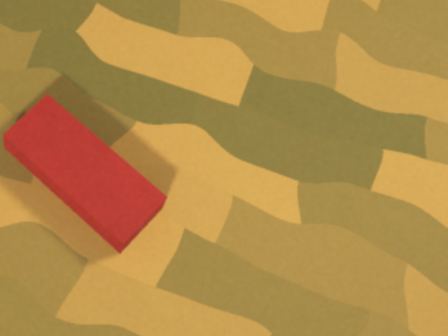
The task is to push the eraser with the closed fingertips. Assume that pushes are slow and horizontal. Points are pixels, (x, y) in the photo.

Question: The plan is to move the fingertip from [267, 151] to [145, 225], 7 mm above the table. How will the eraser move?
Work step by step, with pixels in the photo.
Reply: In the photo, it goes mostly left.
The center of mass is at [82, 171].
The push's line passes below the center of mass.
Pushing left, below the center of mass, turns it clockwise.
Answer: It slides, and turns clockwise by about 15° (seen from above).
